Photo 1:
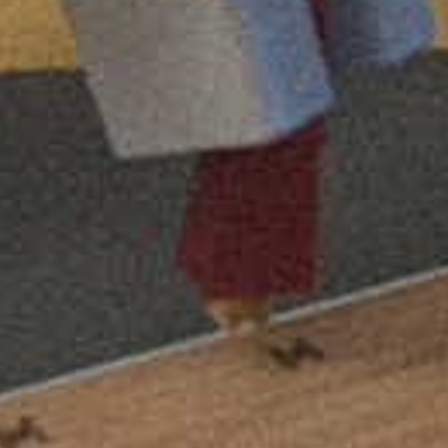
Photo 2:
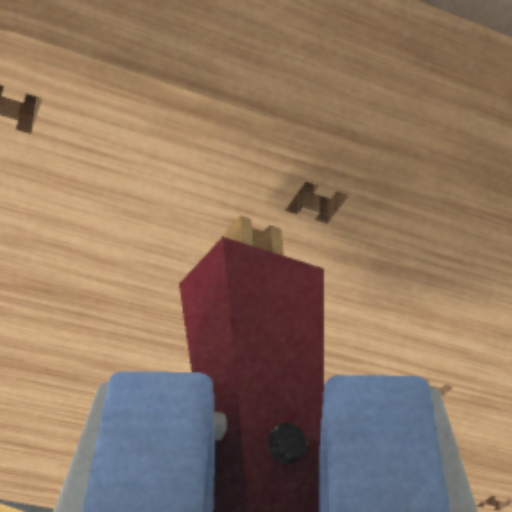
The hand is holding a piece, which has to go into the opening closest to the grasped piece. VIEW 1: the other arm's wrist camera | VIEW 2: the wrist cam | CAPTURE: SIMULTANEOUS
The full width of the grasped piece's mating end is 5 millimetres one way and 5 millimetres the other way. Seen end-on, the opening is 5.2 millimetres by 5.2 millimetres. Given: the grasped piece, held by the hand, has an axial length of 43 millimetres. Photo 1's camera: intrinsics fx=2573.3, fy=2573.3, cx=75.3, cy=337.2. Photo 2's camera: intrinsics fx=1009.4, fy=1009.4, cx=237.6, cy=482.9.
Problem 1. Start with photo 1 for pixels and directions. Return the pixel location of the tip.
(237, 319)
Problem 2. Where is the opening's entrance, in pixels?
(295, 353)
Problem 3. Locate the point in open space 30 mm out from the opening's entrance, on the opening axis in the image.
(312, 99)
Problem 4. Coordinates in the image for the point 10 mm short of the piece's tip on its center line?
(249, 233)
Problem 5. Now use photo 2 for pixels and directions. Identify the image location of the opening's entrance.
(316, 203)
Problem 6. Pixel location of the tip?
(248, 234)
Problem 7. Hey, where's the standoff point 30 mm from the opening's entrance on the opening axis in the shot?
(317, 451)
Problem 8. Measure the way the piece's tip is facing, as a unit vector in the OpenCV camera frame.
[-0.05, -0.92, 0.38]
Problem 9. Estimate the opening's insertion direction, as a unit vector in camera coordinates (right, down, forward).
[0.03, -0.91, 0.41]
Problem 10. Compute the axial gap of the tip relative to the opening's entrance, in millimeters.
6.6
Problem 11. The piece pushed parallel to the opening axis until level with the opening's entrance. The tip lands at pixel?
(249, 184)
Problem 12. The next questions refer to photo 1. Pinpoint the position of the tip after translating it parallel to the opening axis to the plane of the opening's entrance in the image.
(234, 373)
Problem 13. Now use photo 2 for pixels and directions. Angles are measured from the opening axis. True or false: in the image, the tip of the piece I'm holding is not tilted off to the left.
False
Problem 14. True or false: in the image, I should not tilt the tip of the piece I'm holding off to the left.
True
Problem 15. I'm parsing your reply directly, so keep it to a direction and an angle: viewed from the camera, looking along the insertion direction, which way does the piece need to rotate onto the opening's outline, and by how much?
counterclockwise 8°
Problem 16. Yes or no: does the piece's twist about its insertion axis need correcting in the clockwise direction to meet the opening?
No
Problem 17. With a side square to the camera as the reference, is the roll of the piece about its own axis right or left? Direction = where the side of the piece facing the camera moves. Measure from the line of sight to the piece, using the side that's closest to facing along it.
Right
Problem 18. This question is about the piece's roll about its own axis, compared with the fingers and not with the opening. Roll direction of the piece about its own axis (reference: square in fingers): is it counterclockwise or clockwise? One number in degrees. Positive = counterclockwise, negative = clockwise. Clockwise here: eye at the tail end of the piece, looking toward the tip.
-32
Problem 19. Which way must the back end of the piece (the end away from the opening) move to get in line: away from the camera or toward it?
Toward it
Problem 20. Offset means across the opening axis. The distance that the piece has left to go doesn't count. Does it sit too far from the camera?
No.
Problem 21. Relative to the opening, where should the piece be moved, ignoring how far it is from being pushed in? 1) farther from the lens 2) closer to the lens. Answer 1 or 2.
1
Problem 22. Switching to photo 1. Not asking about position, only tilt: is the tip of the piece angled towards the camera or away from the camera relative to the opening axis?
Towards
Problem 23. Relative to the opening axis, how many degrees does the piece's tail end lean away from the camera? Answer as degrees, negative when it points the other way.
+3
